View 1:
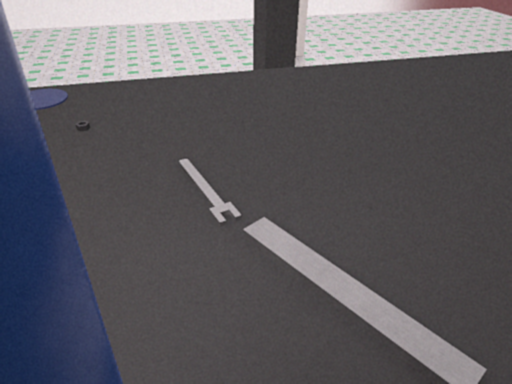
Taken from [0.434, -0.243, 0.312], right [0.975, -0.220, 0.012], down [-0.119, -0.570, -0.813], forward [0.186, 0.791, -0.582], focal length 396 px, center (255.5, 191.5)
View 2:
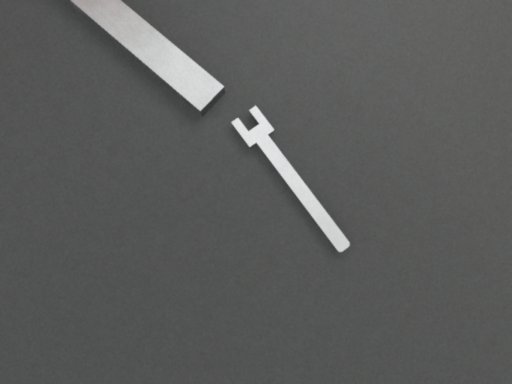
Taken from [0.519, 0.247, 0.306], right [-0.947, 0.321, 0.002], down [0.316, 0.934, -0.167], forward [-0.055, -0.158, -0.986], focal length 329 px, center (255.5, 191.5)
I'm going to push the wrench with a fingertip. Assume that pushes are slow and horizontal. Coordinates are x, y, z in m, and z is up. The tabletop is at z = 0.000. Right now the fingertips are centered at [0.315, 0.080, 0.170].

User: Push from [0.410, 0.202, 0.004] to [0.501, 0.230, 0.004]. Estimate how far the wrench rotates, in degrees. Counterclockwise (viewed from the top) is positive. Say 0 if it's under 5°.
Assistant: -39
